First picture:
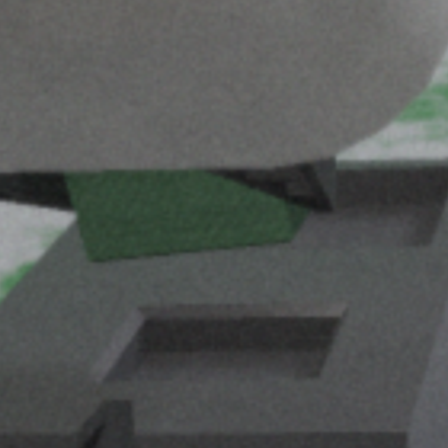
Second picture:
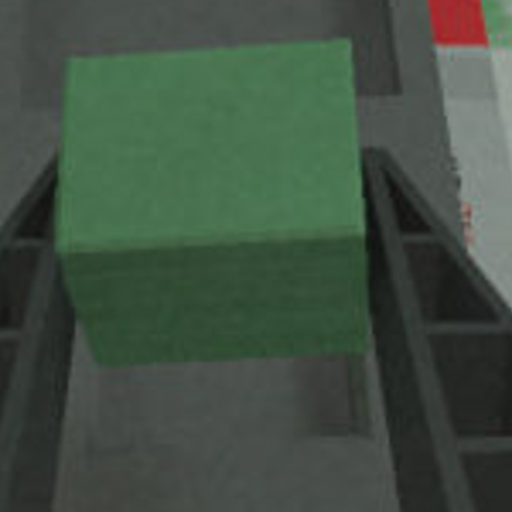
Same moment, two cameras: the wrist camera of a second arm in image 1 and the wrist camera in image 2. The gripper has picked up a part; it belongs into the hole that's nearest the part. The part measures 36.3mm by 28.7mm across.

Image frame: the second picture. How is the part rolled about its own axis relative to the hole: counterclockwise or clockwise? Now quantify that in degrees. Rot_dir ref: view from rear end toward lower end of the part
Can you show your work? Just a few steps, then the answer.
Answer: Across its lower end, its midline runs from (108, 276) to (357, 261)
Matched to the hole, that would run from (108, 279) to (356, 257)
So it's rolled about 2° clockwise
Answer: 2° clockwise
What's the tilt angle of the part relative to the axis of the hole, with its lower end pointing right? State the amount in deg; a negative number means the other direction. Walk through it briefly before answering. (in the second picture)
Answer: Lower end at (231, 268)
30 mm back along its center line: (208, 147)
If it were straight, that would be at (231, 144)
The difference has a component of 23.2 px left
At about 8.22 px/mm, that's 23.2 / 8.22 = 2.8 mm
Its rear end leans asin(2.8 / 30) = 5° that way, so its lower end points right
Answer: +5
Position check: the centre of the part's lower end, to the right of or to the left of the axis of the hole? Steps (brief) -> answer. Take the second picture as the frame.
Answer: Lower end at (231, 268), hole at (224, 343)
Gap along the axis ≈ 22.0 mm
Pushed straight in, it lands at (232, 342)
Its miss has a component of 8.0 px right
Scale that way ≈ 6.64 px/mm
Offset = 8.0 / 6.64 = 1.2 mm
Answer: Right
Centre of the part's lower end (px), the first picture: (213, 224)
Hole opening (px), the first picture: (221, 340)
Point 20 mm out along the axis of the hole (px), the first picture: (207, 235)
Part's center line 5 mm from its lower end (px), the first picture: (206, 197)
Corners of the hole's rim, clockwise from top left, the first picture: (143, 309), (339, 306), (308, 374), (96, 376)
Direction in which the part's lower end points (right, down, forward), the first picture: [0.17, 0.89, 0.43]
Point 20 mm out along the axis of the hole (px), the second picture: (223, 276)
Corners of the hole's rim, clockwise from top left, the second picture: (98, 262), (340, 252), (358, 429), (98, 441)
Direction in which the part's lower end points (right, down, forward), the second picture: [0.09, 0.55, 0.83]
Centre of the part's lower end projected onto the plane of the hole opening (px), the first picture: (228, 340)
